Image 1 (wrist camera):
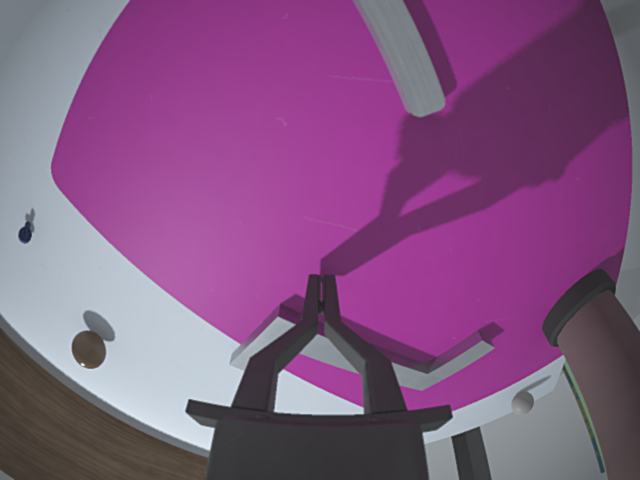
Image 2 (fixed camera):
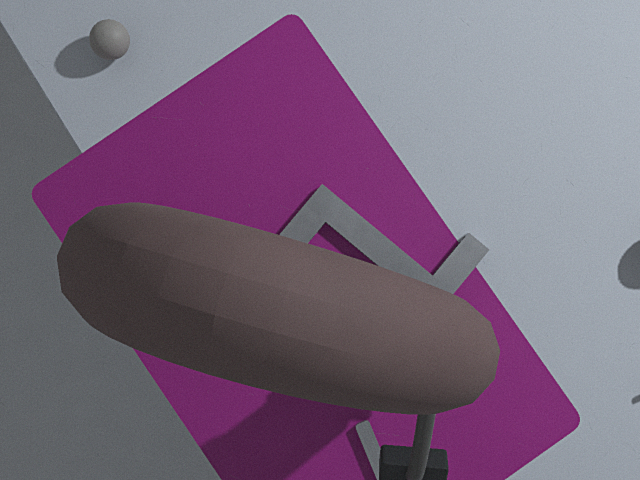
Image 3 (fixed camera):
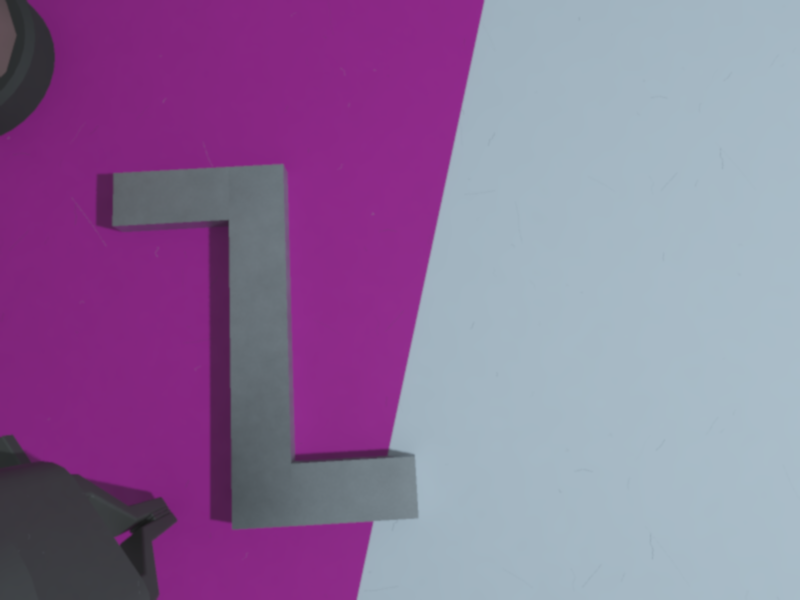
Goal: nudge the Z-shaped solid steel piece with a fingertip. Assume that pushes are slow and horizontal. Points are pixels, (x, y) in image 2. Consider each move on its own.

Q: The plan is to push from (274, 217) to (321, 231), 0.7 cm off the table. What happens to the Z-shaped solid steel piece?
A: It slides along with almost no turn.

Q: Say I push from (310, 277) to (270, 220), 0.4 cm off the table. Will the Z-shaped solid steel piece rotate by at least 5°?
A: Yes

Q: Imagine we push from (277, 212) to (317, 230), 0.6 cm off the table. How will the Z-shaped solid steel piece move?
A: It slides along with almost no turn.

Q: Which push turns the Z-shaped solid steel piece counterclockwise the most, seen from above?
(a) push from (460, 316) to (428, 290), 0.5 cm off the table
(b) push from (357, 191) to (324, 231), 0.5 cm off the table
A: (b)

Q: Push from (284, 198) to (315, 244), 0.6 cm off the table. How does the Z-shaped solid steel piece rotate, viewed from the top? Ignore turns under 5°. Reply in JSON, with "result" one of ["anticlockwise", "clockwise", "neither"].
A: {"result": "anticlockwise"}

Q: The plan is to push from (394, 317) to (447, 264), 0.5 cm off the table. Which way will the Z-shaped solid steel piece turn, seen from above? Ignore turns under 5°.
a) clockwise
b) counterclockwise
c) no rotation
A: b

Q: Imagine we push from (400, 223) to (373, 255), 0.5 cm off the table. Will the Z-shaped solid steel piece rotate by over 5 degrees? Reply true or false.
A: false

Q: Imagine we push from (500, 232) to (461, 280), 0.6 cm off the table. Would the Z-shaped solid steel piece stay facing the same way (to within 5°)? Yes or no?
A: No

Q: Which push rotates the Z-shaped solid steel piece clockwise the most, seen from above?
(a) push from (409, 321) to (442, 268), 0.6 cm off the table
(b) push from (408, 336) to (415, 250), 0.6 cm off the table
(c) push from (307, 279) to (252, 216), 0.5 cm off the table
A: (c)

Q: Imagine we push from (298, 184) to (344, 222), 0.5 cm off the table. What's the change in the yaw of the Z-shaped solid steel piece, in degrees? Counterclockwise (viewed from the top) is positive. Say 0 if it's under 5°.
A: 0
